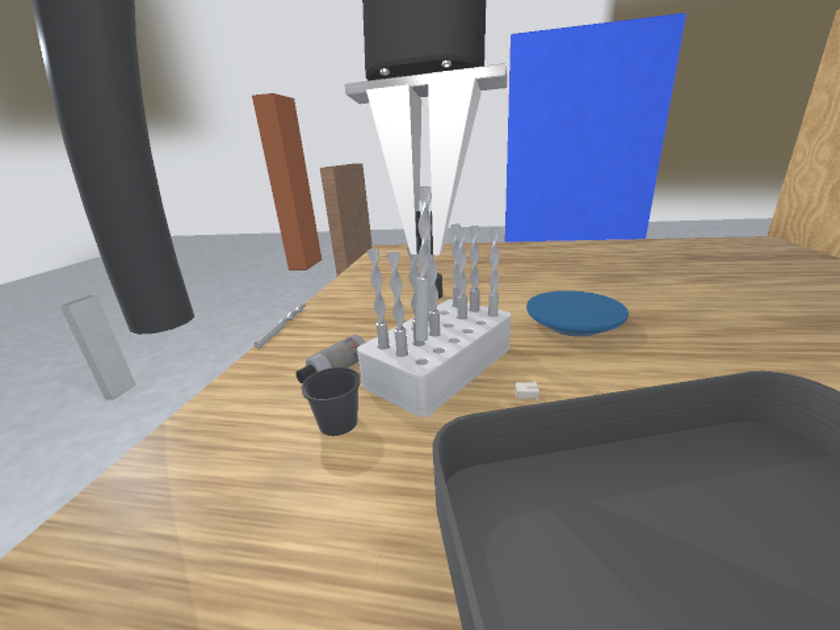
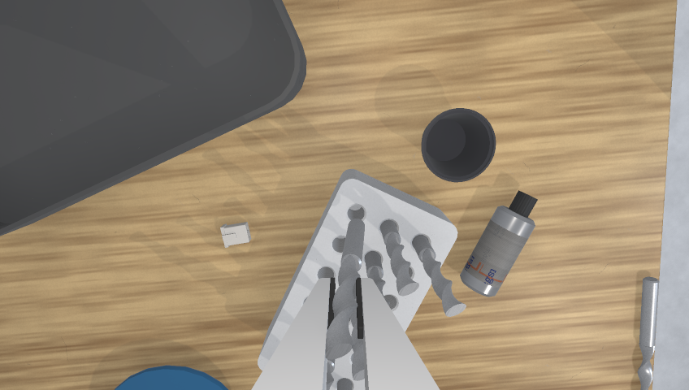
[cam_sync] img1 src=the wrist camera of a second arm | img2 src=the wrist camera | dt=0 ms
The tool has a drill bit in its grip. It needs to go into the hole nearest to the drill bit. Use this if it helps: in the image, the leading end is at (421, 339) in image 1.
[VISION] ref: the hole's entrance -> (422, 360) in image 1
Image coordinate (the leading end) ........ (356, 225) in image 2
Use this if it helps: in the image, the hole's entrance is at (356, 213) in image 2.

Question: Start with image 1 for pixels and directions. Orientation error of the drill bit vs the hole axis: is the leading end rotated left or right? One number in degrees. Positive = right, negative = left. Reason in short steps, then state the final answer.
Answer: Leading end at (421, 339)
50 mm back along its center line: (423, 269)
If it were straight, that would be at (416, 270)
The difference has a component of 6.8 px right
At about 1.56 px/mm, that's 6.8 / 1.56 = 4.4 mm
Its back end leans asin(4.4 / 50) = 5° that way, so its leading end points left
Final answer: -5
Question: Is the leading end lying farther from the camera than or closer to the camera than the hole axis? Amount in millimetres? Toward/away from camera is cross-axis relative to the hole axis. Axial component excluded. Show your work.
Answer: Image 1: leading end at (421, 339), hole at (422, 360)
Image 2: leading end at (356, 225), hole at (356, 213)
Let g be the gap along the axis, d the offset away from image 1's camera, and s the offset to the right in image 1
s ≈ 0.7 mm
In image 1 it looks 14.4 mm out along the axis: 0.86 g + 0.51 d = 14.4
In image 2 it looks 6.0 mm out along the axis: 0.26 g + 0.95 d + 0.2 s = 6.0
Solving: g = 15.6 mm, d = 1.9 mm
Final answer: 1.9 mm farther
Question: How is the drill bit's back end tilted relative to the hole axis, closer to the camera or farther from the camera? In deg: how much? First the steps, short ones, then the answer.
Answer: If it were straight, the drill bit would be seen about 63° from end-on
It's seen about 65° from end-on
Its back end leans 65 - 63 = 2° farther from the camera, so its leading end points closer to the camera
Final answer: 2 deg farther
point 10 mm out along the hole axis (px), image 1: (421, 348)
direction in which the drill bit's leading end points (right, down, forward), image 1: [-0.02, 0.93, 0.37]
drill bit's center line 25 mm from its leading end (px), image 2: (353, 245)
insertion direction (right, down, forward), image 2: [0.00, -0.21, 0.98]
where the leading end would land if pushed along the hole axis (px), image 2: (355, 217)
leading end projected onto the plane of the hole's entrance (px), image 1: (423, 359)
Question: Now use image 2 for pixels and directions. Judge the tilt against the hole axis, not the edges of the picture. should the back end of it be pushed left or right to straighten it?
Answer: right
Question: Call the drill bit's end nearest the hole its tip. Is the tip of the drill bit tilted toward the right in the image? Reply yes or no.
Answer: yes
